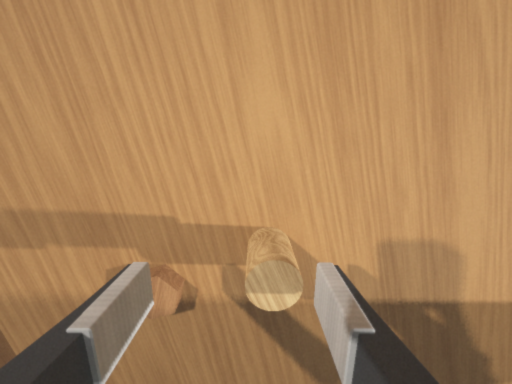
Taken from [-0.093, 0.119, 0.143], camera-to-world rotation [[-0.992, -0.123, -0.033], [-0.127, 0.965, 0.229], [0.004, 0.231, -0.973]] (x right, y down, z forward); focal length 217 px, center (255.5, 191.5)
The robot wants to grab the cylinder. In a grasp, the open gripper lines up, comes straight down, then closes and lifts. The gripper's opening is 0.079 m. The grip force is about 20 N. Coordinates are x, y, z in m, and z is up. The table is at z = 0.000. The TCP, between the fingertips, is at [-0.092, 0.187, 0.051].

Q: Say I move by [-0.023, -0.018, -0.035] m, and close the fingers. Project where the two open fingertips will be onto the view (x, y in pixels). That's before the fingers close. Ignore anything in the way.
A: [216, 226] and [342, 226]

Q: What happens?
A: A finger catches its edge, and pushes it aside.

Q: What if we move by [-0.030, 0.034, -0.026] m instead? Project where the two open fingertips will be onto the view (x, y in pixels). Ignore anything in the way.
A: [217, 309] and [340, 309]

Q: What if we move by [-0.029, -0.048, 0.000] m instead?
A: [220, 194] and [400, 195]

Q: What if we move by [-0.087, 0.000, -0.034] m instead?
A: [311, 264] and [433, 265]

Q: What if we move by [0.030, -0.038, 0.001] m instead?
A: [84, 202] and [264, 203]

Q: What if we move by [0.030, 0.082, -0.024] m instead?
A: [122, 360] and [239, 360]
